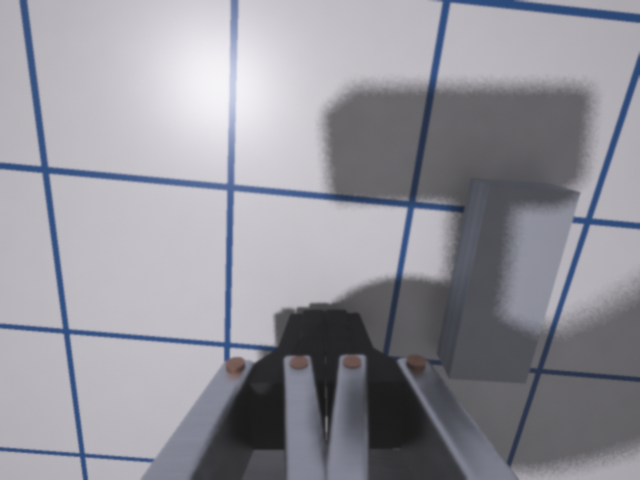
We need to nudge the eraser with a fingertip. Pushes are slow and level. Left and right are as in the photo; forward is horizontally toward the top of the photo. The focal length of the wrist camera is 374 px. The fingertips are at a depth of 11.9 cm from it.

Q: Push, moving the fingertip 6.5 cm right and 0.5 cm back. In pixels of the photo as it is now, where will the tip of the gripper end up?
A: (527, 355)

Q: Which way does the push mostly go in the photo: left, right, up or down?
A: right

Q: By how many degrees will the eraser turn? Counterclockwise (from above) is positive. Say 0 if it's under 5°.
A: 57
